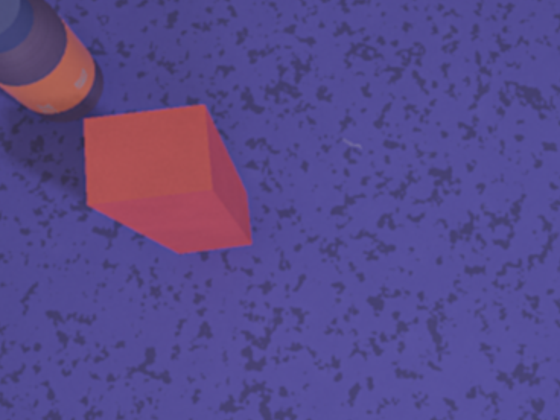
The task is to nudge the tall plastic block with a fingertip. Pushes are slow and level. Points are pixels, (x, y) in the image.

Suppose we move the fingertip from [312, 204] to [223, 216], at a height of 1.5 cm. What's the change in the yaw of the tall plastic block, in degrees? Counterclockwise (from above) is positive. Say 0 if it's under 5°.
0

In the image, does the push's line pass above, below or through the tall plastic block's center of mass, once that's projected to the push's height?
Through it

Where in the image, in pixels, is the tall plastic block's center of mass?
[188, 197]
